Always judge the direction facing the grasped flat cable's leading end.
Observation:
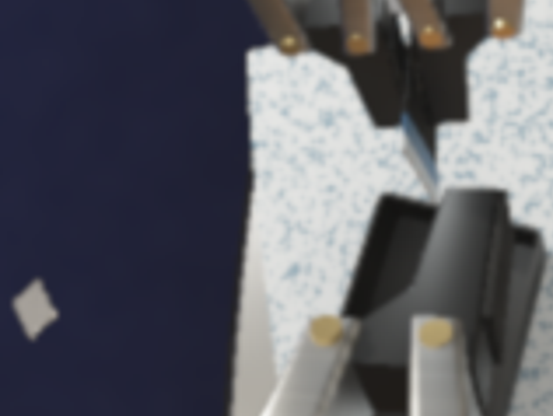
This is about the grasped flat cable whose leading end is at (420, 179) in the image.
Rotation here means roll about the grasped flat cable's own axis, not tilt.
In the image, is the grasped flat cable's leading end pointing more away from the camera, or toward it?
toward
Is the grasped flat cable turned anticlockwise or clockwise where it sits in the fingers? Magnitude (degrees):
anticlockwise, 9°
